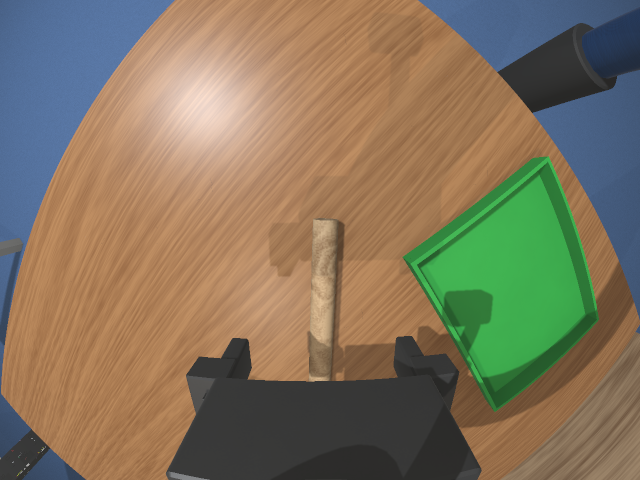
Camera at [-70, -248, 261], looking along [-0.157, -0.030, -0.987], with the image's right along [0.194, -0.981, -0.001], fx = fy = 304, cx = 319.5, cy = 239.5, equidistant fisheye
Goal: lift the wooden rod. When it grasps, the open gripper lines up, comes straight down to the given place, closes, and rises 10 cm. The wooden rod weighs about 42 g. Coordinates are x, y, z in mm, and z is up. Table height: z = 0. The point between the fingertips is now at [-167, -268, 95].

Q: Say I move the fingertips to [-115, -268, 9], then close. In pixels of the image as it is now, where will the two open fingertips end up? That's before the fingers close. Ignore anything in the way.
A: [280, 249] and [386, 247]

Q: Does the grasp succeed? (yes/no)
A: yes
